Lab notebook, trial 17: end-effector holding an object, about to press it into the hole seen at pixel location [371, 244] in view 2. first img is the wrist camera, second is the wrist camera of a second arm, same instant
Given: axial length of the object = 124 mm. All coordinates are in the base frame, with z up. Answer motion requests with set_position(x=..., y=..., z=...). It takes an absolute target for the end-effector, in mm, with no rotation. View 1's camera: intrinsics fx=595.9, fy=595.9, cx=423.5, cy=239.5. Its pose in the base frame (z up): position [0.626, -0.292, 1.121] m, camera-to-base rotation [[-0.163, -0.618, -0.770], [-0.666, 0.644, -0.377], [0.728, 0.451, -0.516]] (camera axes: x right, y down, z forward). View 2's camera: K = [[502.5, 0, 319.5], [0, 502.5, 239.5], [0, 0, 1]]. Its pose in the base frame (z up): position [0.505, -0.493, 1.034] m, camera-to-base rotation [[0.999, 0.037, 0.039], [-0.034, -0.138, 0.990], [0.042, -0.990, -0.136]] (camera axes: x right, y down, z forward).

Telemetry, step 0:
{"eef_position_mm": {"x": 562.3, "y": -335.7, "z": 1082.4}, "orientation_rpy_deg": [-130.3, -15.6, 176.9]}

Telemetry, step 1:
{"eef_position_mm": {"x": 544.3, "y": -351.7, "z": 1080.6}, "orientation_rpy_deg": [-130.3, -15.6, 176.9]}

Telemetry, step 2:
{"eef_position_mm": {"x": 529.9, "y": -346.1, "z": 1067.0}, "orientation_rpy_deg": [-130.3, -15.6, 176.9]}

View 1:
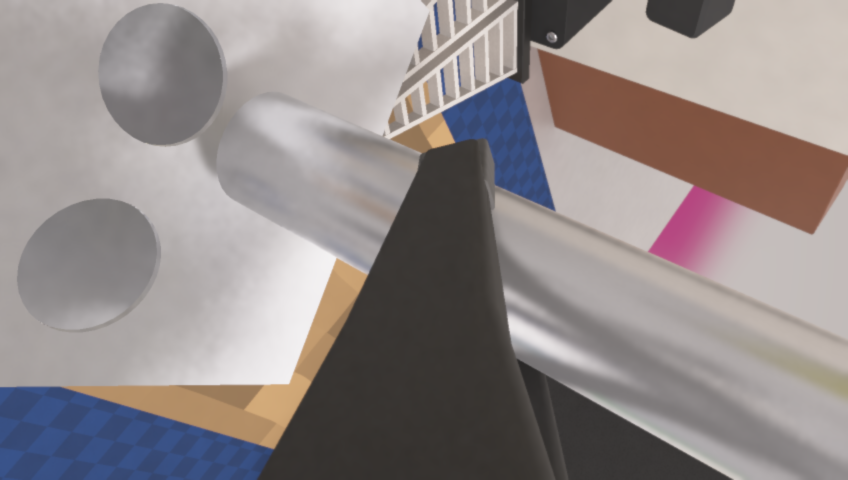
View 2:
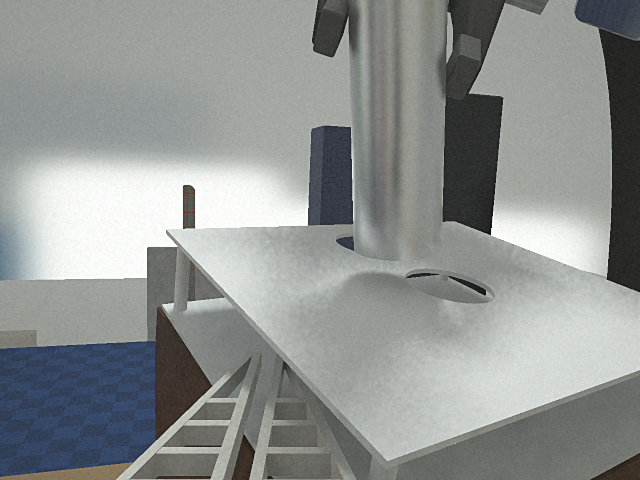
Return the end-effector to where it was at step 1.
set_position(x=544.3, y=-351.7, z=1080.6)
